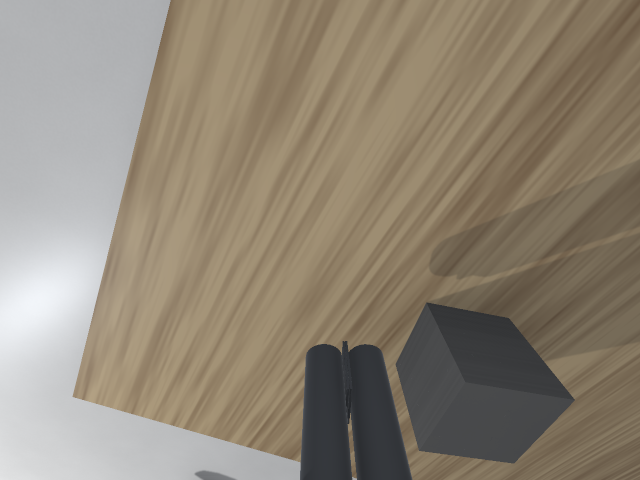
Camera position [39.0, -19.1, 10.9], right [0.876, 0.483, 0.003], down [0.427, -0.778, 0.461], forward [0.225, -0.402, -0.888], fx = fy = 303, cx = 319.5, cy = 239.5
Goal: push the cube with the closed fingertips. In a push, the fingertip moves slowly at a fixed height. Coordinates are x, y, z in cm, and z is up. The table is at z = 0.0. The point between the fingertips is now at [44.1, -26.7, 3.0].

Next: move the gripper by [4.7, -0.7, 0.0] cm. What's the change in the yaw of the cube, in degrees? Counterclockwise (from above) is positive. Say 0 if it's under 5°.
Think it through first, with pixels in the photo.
The push goes from [343, 358] to [431, 406].
In the photo, it goes mostly right.
The center of mass is at [467, 378]. Projected to the push's height, it's at [477, 397].
The push's line passes below the center of mass.
Pushing right, below the center of mass, turns it counterclockwise.
Answer: 22
